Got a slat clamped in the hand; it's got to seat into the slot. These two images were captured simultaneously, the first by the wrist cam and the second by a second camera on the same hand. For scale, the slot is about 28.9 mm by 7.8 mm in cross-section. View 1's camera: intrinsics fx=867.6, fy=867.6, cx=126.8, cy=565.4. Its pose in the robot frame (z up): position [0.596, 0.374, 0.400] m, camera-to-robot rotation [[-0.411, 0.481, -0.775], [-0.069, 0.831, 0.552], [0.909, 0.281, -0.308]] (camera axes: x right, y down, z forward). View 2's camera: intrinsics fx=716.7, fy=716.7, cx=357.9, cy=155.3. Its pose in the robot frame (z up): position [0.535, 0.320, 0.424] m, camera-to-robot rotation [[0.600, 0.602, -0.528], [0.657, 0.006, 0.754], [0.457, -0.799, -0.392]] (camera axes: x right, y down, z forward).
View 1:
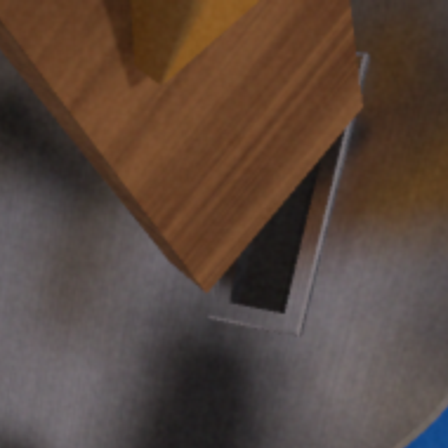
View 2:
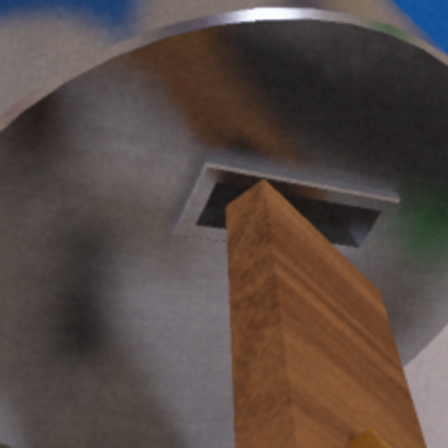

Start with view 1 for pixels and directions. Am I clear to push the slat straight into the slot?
Not yet. Swing the slat's back end 3° to the left and 13° toward the bottom of the picture, pivoting on its tip. Twist it 27° anticlockwise, as seen from its back end. Move the slat 1.1 mm to the right. Then guide it straight in.
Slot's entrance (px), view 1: [282, 193]
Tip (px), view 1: [263, 187]
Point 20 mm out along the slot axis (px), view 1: [243, 161]
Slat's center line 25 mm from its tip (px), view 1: [218, 76]
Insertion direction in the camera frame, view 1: [0.37, -0.22, 0.90]
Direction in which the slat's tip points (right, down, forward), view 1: [0.32, 0.01, 0.95]
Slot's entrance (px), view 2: [294, 217]
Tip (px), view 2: [307, 250]
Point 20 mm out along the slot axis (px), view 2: [342, 315]
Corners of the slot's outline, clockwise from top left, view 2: [216, 181], [382, 211], [359, 247], [195, 225]
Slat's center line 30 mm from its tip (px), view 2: [339, 420]
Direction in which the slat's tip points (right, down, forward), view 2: [-0.18, -0.52, 0.84]
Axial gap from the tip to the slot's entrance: 6.1 mm
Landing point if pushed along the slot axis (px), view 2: [294, 223]
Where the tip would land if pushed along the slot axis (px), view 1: [273, 196]

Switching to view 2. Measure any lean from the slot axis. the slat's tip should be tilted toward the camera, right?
yes

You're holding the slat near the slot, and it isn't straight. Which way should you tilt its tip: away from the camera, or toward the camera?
toward
